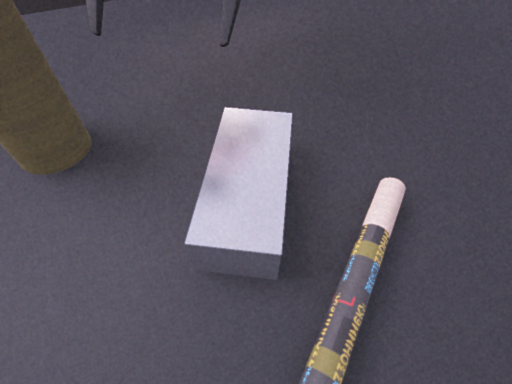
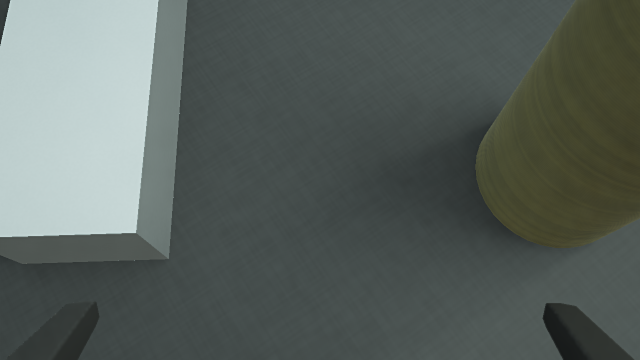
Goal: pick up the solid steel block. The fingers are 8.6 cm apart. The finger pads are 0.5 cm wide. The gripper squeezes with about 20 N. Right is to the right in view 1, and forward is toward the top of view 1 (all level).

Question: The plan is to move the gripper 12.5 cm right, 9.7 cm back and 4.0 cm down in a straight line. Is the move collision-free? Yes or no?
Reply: No
